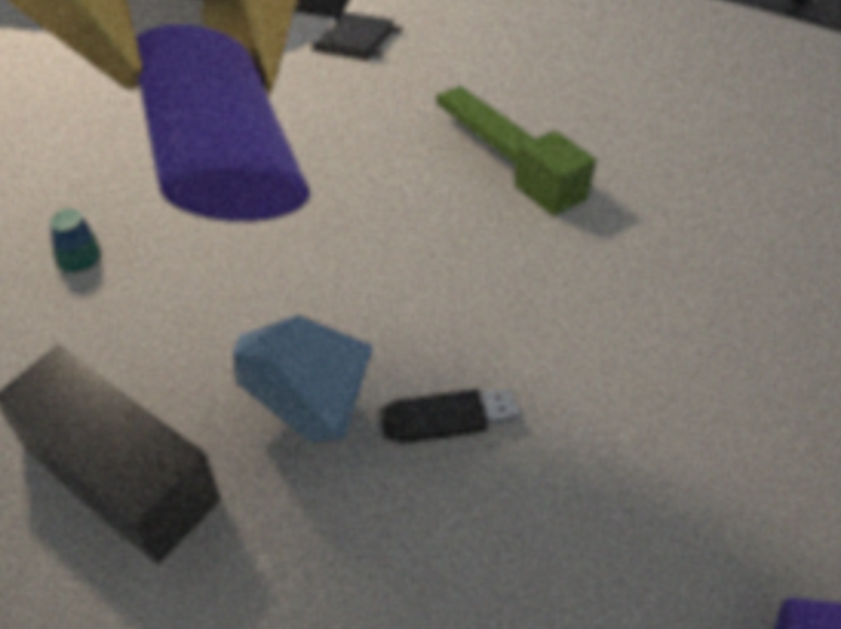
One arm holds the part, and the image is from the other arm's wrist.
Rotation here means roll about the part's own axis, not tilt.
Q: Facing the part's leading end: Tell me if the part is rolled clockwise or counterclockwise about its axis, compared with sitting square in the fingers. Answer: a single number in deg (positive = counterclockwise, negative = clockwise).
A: 0
